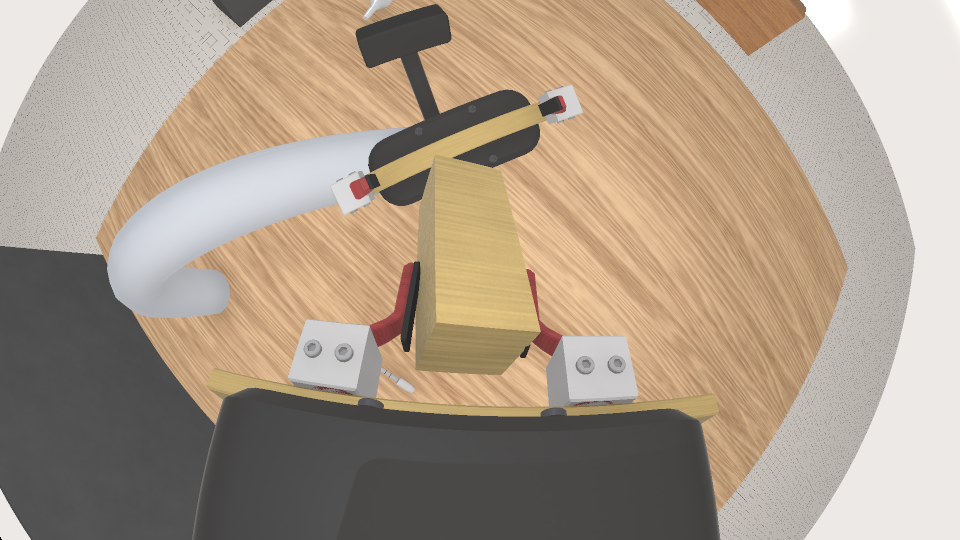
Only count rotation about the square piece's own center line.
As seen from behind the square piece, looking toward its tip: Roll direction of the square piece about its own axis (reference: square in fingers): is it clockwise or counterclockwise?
clockwise

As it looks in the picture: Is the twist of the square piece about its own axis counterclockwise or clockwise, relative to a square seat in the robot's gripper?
clockwise

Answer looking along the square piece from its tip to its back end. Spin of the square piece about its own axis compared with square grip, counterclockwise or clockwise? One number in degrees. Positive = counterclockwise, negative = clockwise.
+15.8

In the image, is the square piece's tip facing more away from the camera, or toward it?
away
